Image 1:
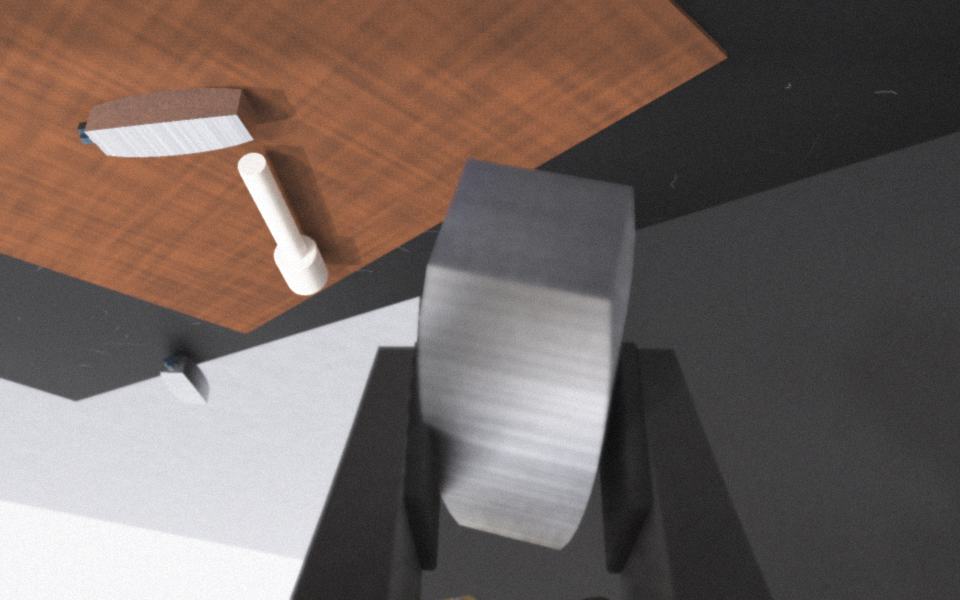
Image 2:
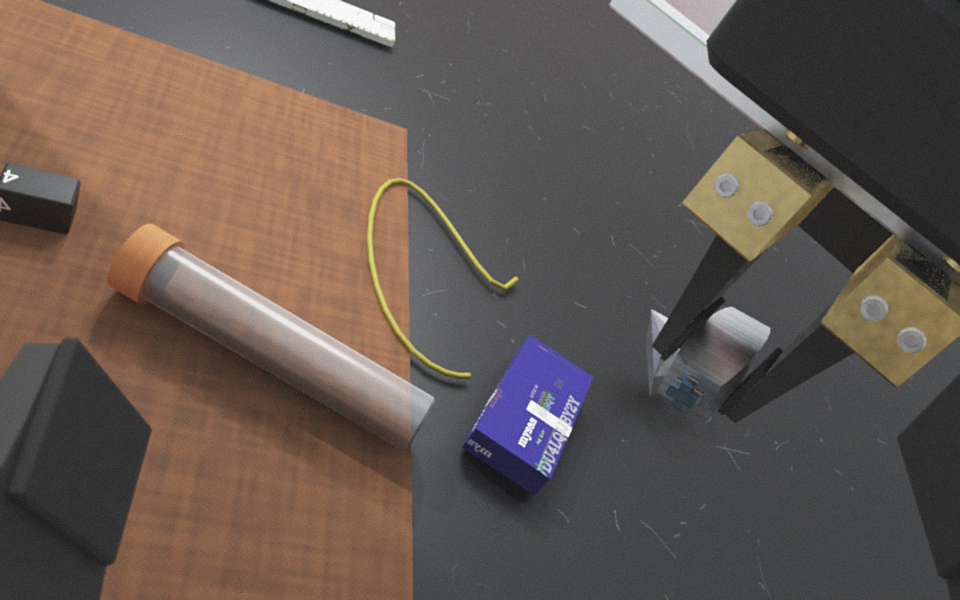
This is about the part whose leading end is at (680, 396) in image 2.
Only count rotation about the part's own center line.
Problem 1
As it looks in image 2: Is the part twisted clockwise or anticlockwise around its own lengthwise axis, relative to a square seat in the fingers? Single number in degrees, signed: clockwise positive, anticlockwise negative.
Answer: -13

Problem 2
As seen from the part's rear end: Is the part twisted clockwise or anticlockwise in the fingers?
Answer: Clockwise

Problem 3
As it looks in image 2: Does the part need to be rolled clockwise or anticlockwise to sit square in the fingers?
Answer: Clockwise

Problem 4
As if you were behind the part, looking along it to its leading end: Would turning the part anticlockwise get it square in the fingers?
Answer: Yes
